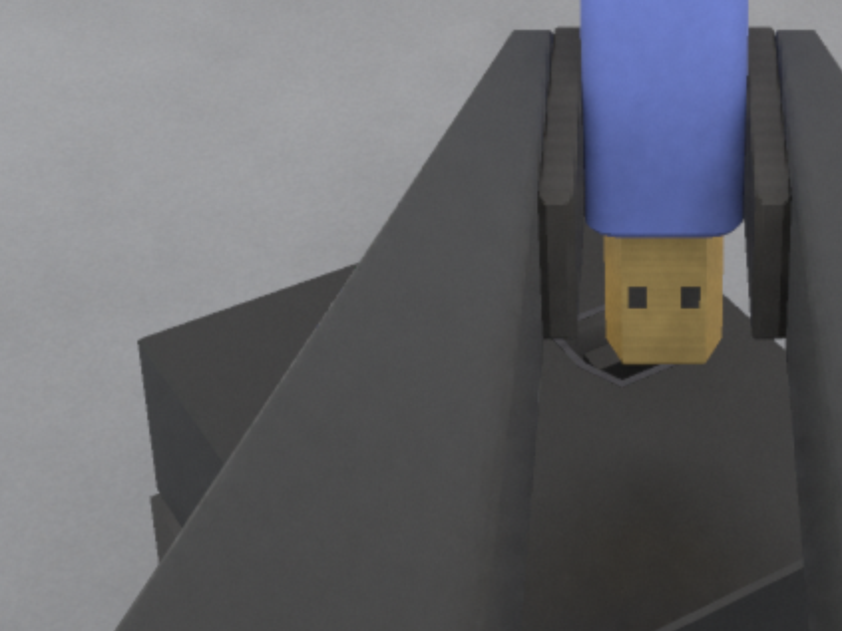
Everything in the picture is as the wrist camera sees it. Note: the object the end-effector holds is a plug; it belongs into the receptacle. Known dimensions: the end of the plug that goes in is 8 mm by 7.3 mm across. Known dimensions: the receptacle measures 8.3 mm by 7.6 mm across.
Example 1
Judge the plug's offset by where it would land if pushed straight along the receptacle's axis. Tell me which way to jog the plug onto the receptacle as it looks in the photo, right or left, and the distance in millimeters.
Left, 2.7 millimeters
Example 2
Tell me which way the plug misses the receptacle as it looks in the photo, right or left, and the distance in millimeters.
Right, 2.7 millimeters
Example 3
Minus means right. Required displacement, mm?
2.7 mm
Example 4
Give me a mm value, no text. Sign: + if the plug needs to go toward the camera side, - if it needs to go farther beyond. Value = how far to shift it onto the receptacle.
-10.3
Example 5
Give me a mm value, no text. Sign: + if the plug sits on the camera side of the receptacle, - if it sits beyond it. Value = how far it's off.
10.3
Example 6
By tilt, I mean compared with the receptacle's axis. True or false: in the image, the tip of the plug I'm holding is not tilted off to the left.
True
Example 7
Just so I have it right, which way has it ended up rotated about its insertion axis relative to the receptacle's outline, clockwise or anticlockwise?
Clockwise
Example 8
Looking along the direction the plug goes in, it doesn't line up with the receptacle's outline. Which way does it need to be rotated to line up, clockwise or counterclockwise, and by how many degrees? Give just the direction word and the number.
counterclockwise 34
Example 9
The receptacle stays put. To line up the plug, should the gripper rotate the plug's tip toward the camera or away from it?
Rotate the tip 3° away from the camera.
